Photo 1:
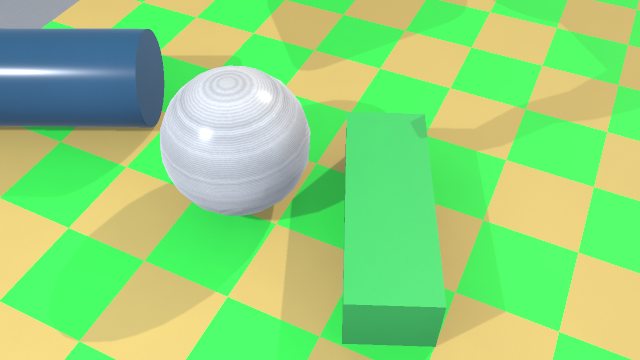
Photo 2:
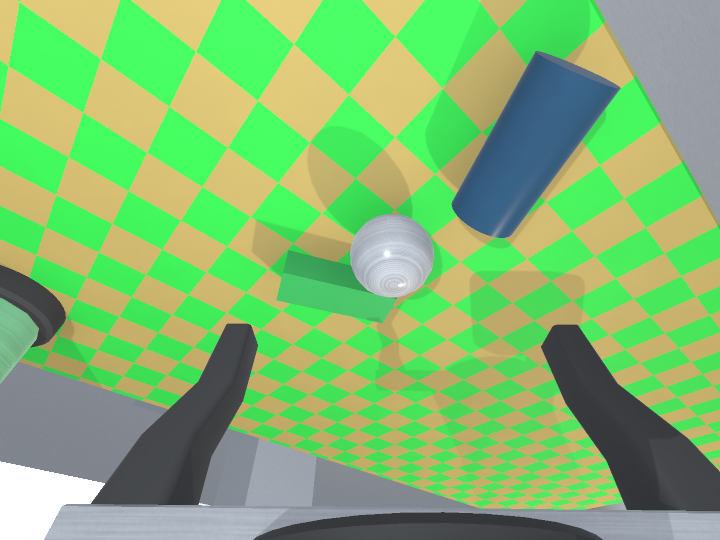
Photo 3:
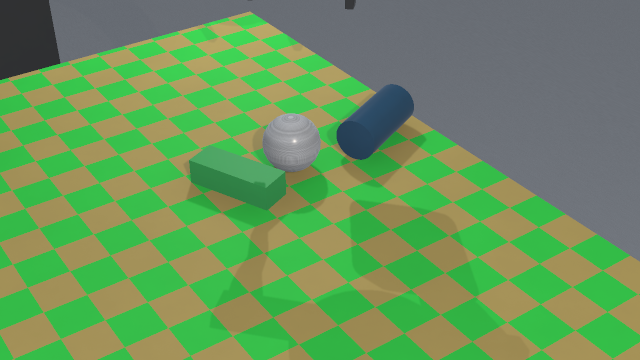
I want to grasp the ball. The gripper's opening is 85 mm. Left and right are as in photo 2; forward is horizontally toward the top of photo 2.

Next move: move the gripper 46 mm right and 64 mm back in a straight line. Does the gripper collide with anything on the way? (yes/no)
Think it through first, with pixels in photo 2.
Path of the gripper's tip: (399, 336) to (499, 431)
Height above the table: 135 mm to 135 mm
Nothing is in the way.
Answer: no
